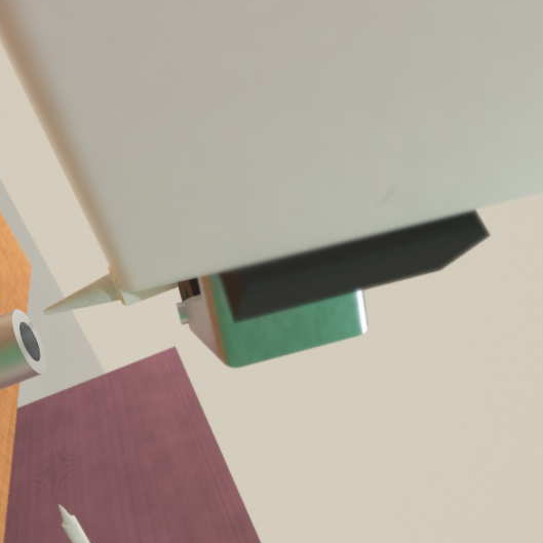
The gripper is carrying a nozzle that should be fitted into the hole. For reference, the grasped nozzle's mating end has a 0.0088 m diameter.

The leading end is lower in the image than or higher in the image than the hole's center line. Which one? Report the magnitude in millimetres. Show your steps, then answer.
Leading end at (44, 312), hole at (30, 341)
Gap along the axis ≈ 3.1 mm
Pushed straight in, it lands at (34, 316)
Its miss has a component of 22.2 px toward the top of the picture
Scale that way ≈ 3.63 px/mm
Offset = 22.2 / 3.63 = 6.1 mm
So: higher, 6.1 mm
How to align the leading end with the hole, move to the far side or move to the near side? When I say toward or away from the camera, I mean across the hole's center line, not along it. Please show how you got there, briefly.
Leading end at (44, 312), hole at (30, 341)
Gap along the axis ≈ 3.1 mm
Pushed straight in, it lands at (34, 316)
Its miss has a component of 13.6 px to the far side
Scale that way ≈ 1.08 px/mm
Offset = 13.6 / 1.08 = 12.6 mm
So: near side
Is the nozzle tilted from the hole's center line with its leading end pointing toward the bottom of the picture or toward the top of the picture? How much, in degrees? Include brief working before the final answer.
Leading end at (44, 312)
20 mm back along its center line: (109, 288)
If it were straight, that would be at (109, 288)
The difference has a component of 0.4 px toward the top of the picture
At about 3.36 px/mm, that's 0.4 / 3.36 = 0.1 mm
Its back end leans asin(0.1 / 20) = 0° that way
So: 0°
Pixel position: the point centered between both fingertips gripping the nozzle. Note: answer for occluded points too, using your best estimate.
(192, 263)
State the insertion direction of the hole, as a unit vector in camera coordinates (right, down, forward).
[-0.93, 0.36, -0.12]
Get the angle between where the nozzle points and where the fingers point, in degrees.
90°
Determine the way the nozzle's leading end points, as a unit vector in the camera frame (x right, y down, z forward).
[-0.92, 0.36, -0.12]
